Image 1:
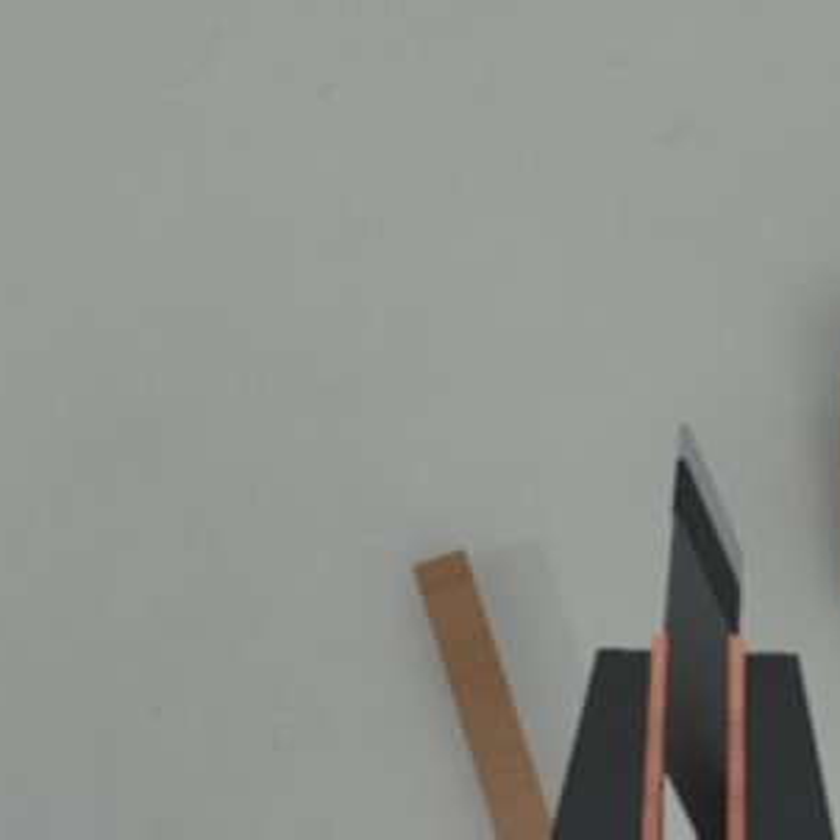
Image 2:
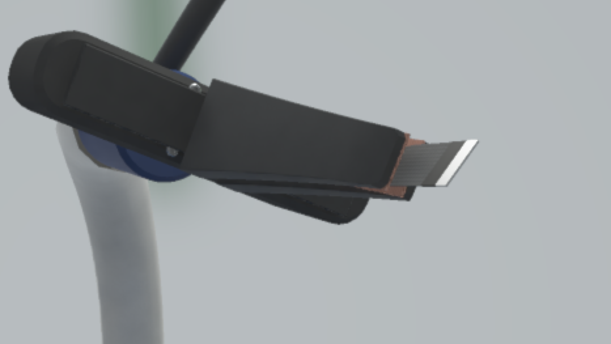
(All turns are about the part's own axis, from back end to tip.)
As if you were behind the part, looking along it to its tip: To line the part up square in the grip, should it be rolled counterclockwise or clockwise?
clockwise
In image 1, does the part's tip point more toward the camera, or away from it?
away
